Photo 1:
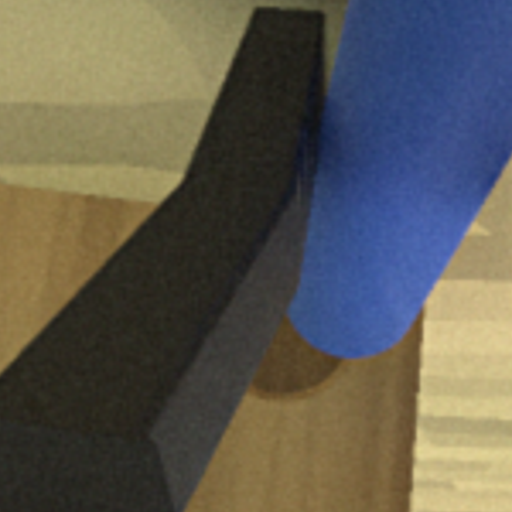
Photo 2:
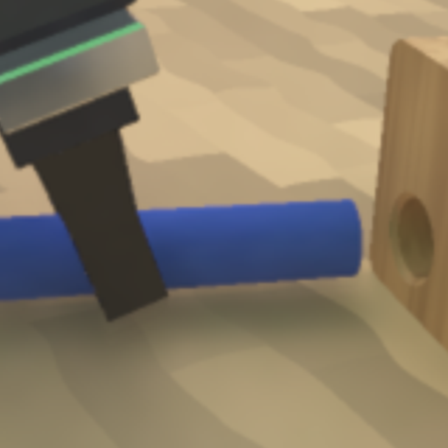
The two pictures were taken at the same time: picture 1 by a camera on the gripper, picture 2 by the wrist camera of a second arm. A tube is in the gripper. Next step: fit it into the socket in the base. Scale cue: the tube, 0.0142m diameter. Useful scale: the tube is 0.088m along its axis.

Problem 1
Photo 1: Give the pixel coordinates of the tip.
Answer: (351, 293)

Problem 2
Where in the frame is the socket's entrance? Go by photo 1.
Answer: (283, 328)

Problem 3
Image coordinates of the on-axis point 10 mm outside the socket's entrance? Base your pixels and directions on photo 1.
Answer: (276, 302)

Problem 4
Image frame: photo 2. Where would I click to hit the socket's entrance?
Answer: (410, 239)

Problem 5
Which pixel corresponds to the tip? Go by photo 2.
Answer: (351, 238)

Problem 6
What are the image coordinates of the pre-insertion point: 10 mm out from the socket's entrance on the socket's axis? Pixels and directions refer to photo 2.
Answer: (360, 245)

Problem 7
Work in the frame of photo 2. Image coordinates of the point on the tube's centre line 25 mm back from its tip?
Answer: (216, 246)

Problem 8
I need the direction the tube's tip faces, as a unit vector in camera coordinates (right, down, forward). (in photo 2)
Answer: [0.96, -0.09, 0.27]

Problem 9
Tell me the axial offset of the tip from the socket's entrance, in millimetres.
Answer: 8.2

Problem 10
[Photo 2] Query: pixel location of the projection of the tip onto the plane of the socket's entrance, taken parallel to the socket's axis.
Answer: (391, 233)

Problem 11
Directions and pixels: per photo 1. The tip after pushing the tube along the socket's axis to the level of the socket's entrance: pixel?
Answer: (352, 315)

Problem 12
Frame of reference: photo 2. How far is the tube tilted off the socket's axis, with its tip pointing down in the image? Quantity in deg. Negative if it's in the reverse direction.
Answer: 3

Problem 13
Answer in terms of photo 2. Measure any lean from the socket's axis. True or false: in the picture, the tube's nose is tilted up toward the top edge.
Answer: False

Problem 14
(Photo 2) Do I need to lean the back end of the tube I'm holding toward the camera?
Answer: Yes.

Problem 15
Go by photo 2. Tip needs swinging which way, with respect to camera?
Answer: Away from the camera.

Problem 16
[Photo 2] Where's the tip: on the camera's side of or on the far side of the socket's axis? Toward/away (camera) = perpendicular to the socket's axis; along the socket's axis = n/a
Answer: Far side

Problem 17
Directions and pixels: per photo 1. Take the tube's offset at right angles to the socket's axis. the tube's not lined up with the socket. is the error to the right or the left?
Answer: to the right

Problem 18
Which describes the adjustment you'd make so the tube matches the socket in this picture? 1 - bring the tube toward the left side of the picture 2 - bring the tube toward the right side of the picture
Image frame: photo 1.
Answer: 1
